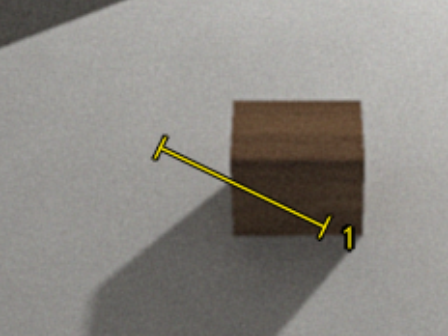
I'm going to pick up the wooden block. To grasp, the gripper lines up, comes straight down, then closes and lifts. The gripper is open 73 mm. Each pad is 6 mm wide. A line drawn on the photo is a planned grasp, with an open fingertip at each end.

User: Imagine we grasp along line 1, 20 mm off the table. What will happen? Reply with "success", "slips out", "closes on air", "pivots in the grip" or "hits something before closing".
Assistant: slips out
